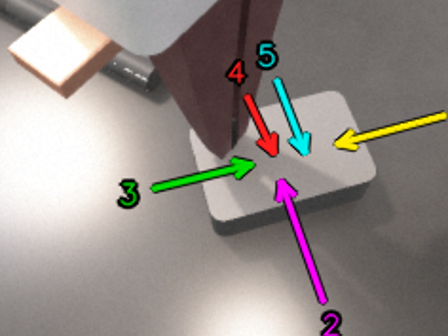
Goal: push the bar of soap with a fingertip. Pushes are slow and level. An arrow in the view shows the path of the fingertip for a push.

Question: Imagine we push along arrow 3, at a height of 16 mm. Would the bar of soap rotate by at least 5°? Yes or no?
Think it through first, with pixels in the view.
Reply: The push goes from (154, 188) to (250, 164).
In the view, it goes mostly right.
The center of mass is at (279, 161). Projected to the push's height, it's at (280, 157).
The push's line passes through the center of mass.
Pushing right, through the center of mass, slides it with almost no turn.
Answer: No
